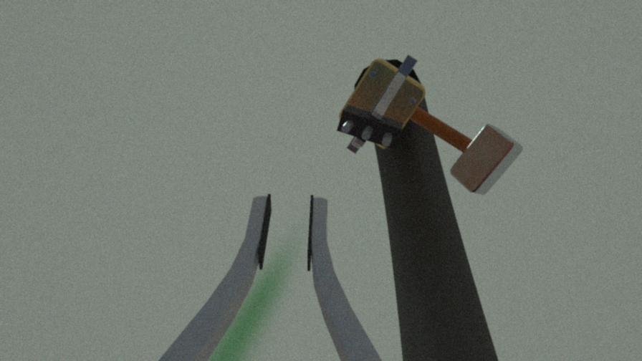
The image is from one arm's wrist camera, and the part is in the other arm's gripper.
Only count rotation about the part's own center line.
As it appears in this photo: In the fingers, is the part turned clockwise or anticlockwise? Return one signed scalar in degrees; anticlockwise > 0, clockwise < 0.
16
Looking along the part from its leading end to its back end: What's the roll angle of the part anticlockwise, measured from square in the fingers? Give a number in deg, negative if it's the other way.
16
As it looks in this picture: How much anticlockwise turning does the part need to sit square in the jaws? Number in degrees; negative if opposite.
-16
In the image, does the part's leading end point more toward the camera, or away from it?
toward
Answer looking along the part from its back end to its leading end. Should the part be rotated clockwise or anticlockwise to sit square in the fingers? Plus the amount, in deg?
16° anticlockwise
